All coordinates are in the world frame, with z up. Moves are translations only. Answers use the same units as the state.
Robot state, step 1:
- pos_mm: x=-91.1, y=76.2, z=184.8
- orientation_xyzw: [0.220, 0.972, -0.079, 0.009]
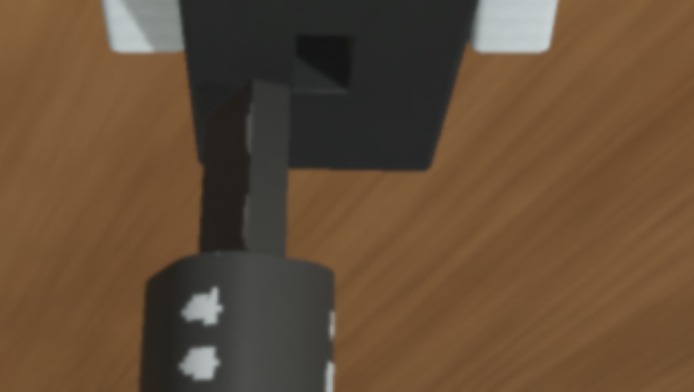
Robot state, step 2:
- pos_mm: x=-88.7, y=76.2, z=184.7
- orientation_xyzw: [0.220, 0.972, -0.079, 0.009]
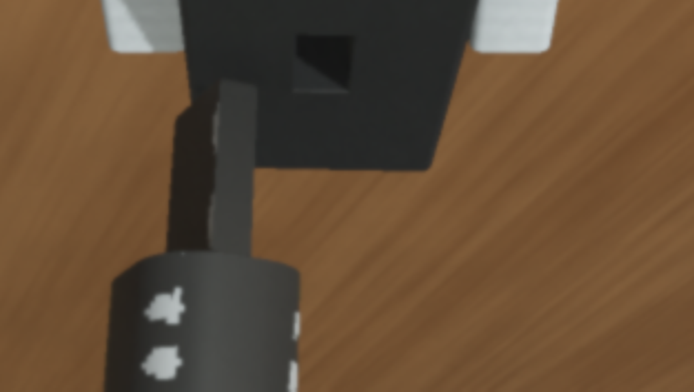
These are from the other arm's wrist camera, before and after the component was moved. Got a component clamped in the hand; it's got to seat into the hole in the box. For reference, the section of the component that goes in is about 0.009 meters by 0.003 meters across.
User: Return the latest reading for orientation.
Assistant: [0.220, 0.972, -0.079, 0.009]
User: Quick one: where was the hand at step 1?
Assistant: x=-91.1, y=76.2, z=184.8
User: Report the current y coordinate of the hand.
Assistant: 76.2 mm
